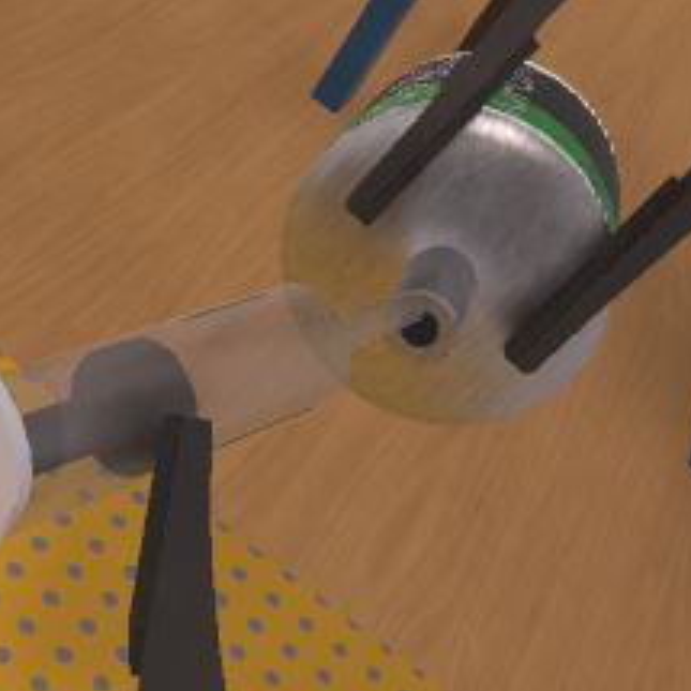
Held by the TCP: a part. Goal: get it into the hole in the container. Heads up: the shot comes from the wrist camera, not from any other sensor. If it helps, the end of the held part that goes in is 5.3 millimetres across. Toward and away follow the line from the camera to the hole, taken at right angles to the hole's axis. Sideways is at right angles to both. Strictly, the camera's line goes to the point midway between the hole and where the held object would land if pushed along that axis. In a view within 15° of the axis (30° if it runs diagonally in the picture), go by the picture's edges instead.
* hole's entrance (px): (419, 328)
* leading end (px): (413, 306)
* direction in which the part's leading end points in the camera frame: [0.68, -0.26, 0.68]
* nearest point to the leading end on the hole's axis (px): (417, 332)
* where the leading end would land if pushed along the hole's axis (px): (414, 302)
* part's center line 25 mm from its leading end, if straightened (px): (379, 377)

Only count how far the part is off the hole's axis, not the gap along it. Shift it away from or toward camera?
Away

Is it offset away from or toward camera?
Toward

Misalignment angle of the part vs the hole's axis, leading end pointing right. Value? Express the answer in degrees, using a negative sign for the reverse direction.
27

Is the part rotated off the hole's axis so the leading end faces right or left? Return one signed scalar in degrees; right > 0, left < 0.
27
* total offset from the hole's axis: 3.8 mm
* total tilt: 28 deg
